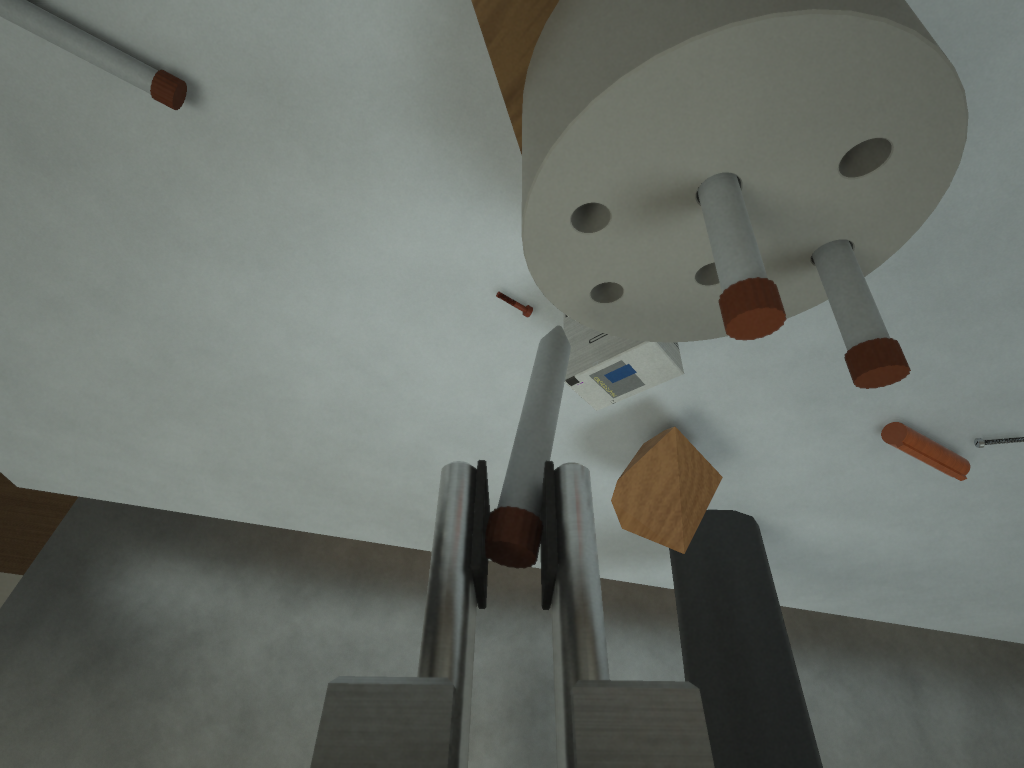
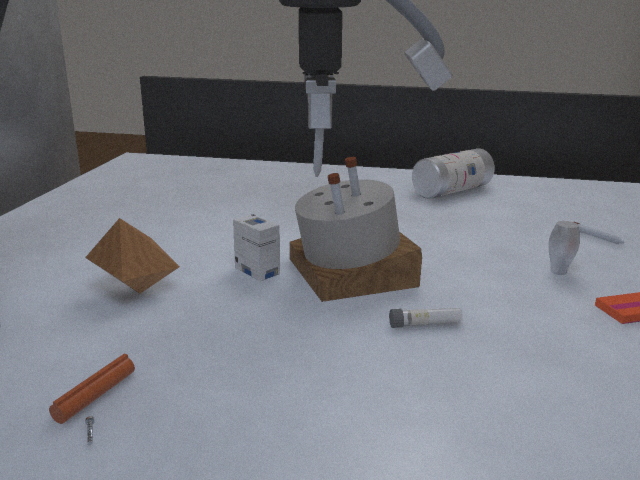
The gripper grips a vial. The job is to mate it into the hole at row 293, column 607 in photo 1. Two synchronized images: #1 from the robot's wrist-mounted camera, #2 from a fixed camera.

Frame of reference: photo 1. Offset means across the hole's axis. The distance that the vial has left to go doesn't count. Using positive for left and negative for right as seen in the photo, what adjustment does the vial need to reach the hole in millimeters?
-13.9 mm
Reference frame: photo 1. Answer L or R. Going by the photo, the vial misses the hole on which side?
L
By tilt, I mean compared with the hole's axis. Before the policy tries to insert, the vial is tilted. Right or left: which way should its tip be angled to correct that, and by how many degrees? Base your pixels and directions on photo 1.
Left, 8 degrees
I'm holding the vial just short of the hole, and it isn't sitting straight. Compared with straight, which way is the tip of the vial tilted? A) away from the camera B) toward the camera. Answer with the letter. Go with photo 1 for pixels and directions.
A
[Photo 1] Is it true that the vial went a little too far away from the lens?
No
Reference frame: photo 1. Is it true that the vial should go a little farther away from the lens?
Yes
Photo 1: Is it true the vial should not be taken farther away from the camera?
No
